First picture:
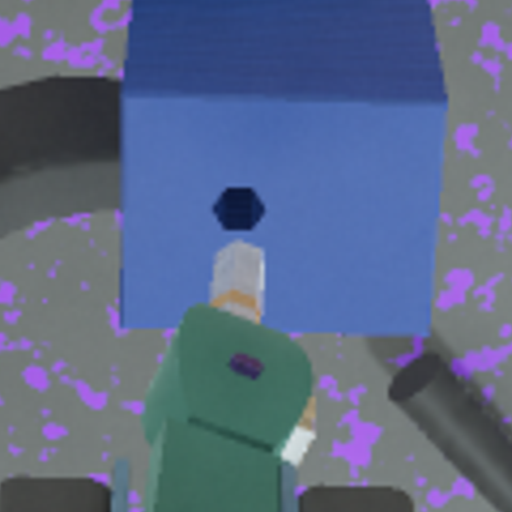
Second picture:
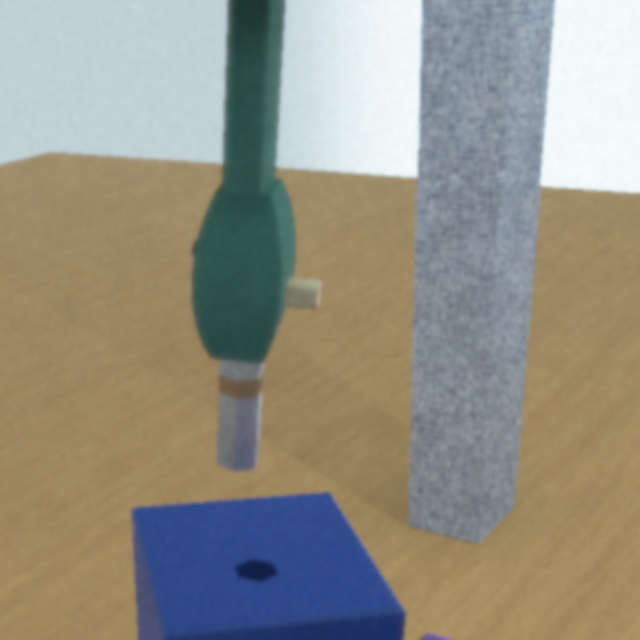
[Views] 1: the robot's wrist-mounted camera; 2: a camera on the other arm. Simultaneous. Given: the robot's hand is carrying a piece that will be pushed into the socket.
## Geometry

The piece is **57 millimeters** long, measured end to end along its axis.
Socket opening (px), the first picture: (238,209)
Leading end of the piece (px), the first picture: (240,261)
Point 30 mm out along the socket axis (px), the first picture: (237,462)
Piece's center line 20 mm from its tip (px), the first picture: (221,445)
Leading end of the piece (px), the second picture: (237,462)
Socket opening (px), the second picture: (256,570)
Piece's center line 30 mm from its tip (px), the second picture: (256,34)
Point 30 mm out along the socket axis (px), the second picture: (261,191)
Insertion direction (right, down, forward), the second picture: [-0.01, 0.87, 0.50]
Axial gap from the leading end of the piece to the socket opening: 9.8 mm
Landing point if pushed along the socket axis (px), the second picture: (236,571)
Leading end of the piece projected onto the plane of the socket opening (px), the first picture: (240,189)
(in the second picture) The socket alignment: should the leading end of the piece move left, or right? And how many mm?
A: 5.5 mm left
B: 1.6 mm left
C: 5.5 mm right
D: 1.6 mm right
D
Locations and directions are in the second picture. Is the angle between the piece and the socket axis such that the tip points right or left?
Left
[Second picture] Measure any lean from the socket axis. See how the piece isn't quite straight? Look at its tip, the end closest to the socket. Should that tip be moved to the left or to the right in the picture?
Right
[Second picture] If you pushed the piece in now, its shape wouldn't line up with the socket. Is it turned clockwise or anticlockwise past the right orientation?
It's turned clockwise past it.
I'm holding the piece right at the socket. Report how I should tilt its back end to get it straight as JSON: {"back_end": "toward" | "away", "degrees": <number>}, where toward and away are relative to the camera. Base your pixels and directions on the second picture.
{"back_end": "away", "degrees": 3}
